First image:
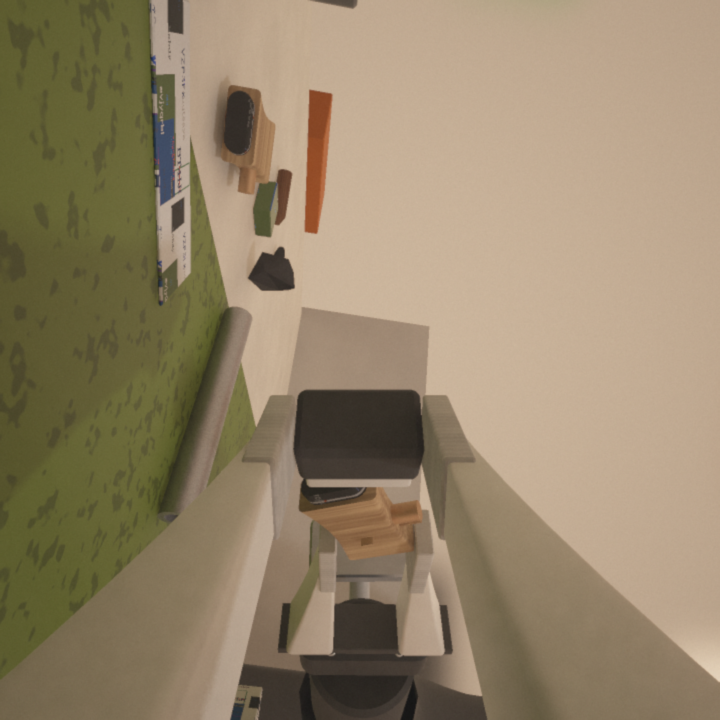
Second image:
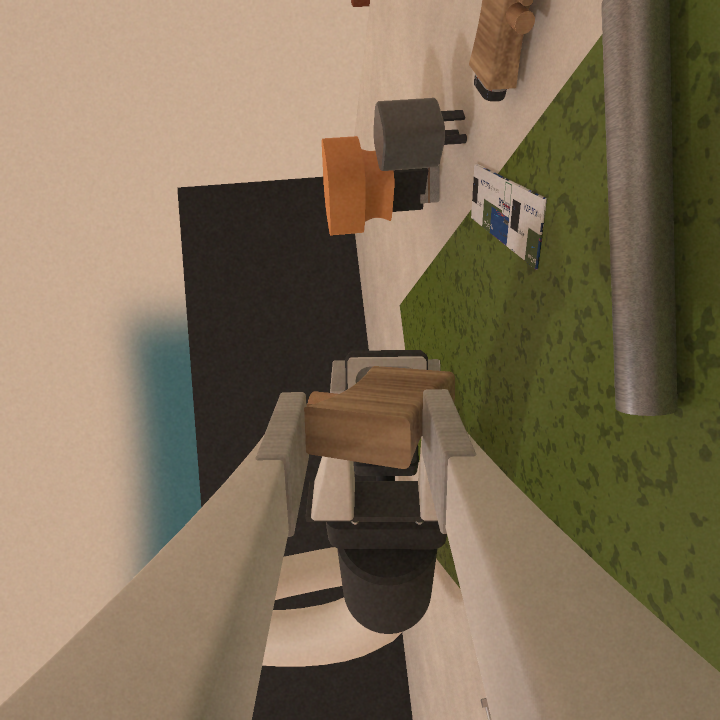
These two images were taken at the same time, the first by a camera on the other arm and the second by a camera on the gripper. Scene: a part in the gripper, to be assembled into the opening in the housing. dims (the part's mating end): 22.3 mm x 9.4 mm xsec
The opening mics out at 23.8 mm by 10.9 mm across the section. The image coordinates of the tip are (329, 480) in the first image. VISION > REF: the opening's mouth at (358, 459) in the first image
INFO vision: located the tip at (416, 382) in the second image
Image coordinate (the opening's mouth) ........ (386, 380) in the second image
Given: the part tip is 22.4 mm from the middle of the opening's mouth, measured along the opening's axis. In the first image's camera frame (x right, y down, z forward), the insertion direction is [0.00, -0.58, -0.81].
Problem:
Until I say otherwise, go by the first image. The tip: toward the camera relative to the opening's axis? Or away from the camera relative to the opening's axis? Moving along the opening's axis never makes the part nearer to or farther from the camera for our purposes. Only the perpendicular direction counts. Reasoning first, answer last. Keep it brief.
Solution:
Tip at (329, 480), opening at (358, 459)
Gap along the axis ≈ 22.4 mm
Pushed straight in, it lands at (326, 452)
Its miss has a component of 9.4 px away from the camera
Scale that way ≈ 3.15 px/mm
Offset = 9.4 / 3.15 = 3.0 mm
Final answer: Away

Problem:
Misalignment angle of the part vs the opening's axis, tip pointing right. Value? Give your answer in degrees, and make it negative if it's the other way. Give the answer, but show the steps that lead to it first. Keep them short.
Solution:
Tip at (329, 480)
50 mm back along its center line: (379, 538)
If it were straight, that would be at (335, 525)
The difference has a component of 42.6 px right
At about 2.46 px/mm, that's 42.6 / 2.46 = 17.3 mm
Its back end leans asin(17.3 / 50) = 20° that way, so its tip points left
Final answer: -20

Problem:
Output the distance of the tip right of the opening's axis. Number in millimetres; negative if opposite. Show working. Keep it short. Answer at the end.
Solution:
Tip at (329, 480), opening at (358, 459)
Gap along the axis ≈ 22.4 mm
Pushed straight in, it lands at (326, 452)
Its miss has a component of 32.2 px left
Scale that way ≈ 3.38 px/mm
Offset = 32.2 / 3.38 = 9.5 mm
Final answer: -9.5

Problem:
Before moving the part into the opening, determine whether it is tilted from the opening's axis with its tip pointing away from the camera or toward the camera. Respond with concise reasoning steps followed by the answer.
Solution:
Tip at (329, 480)
50 mm back along its center line: (379, 538)
If it were straight, that would be at (335, 525)
The difference has a component of 18.6 px toward the camera
At about 2.51 px/mm, that's 18.6 / 2.51 = 7.4 mm
Its back end leans asin(7.4 / 50) = 9° that way, so its tip points away from the camera
Final answer: Away

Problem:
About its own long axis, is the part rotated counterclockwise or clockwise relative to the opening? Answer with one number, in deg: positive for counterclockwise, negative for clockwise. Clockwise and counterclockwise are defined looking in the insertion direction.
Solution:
-1
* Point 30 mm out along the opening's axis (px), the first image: (358, 494)
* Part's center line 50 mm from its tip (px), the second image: (357, 433)
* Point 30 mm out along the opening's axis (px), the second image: (388, 393)
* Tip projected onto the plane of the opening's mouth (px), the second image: (412, 374)

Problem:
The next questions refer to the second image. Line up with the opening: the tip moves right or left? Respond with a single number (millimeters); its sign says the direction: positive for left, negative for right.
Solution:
9.7

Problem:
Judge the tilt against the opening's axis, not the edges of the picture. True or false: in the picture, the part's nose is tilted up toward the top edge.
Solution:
True

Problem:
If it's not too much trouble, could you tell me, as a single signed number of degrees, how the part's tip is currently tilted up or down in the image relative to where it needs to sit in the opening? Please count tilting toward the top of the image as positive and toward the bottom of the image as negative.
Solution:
+7°
